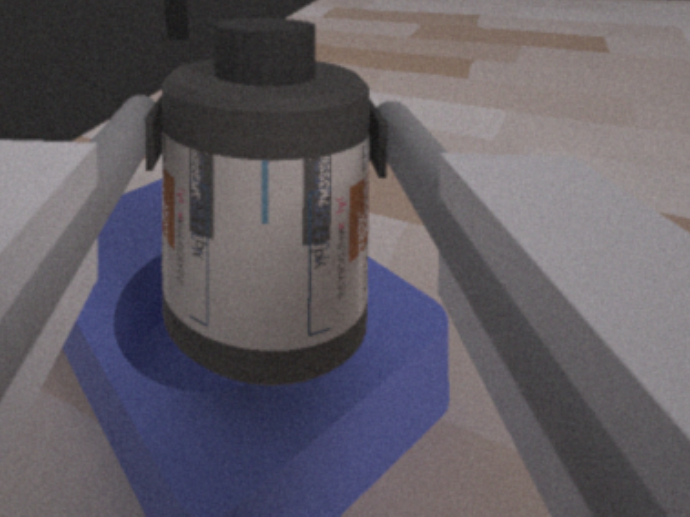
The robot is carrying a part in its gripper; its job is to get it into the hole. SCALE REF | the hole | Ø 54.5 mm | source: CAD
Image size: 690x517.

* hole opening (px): (213, 301)
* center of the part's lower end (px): (263, 313)
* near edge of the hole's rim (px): (216, 391)
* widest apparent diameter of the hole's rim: 201 px
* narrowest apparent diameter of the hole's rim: 151 px
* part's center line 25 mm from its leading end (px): (263, 211)
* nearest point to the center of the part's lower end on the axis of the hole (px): (210, 269)
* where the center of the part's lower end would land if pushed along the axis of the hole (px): (266, 348)

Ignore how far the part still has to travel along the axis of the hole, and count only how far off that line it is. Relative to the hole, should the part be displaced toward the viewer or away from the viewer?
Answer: Away from the viewer

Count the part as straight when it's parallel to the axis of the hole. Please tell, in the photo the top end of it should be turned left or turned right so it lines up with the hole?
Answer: left

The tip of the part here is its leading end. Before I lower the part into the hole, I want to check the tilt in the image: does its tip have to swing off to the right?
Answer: Yes

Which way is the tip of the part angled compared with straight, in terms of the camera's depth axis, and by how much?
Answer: Toward the camera, 7.1°

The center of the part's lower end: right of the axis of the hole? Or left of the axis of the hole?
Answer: right

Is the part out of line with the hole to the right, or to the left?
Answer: right
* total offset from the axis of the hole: 21.2 mm
